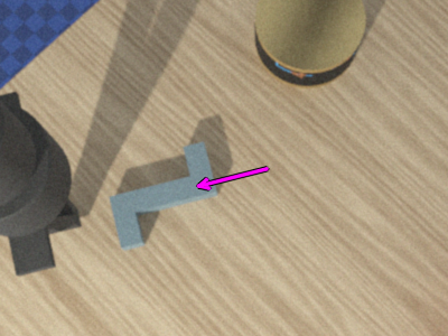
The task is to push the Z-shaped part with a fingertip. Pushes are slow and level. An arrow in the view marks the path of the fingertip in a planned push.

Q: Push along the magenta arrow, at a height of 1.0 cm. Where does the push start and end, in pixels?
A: From [266, 168] to [199, 186]

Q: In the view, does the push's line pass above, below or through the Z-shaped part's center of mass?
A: Through it

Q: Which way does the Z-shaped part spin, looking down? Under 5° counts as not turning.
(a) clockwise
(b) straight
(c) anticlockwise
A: b
